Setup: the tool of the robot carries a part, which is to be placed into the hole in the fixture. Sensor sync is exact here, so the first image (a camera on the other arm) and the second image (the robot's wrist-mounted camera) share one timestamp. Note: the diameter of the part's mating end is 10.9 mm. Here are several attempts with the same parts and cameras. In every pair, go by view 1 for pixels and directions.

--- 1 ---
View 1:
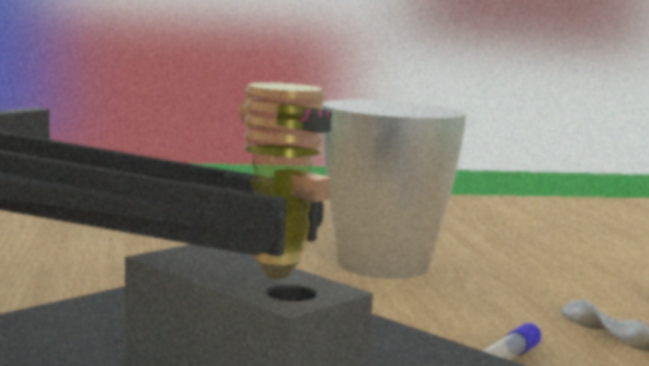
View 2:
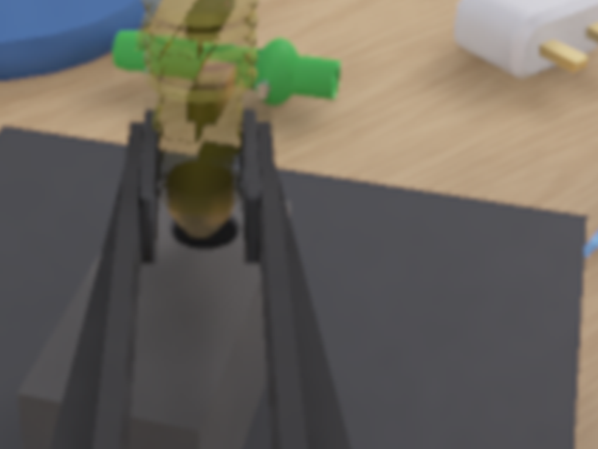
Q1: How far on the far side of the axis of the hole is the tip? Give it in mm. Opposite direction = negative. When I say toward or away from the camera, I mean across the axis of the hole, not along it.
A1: +3
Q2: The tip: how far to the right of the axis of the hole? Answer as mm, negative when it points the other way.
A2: -3
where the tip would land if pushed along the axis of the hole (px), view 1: [276, 288]
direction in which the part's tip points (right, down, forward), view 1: [-0.07, 0.97, 0.23]
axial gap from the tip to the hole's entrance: 3 mm

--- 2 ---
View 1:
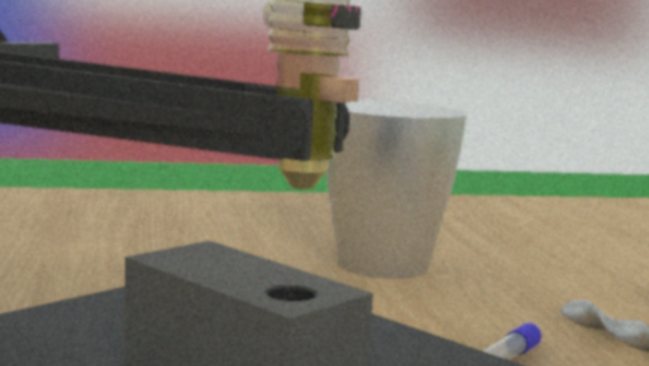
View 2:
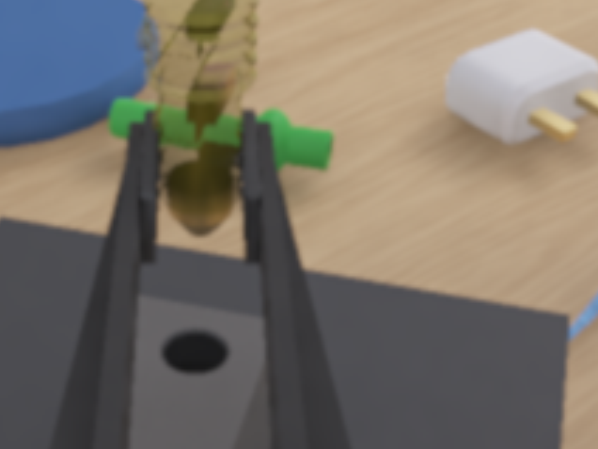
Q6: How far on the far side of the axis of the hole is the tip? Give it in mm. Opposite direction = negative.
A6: -2
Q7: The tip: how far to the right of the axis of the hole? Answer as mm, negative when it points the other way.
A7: +1
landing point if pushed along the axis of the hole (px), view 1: [296, 295]
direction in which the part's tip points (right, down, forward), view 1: [-0.07, 0.97, 0.23]
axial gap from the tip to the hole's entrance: 25 mm
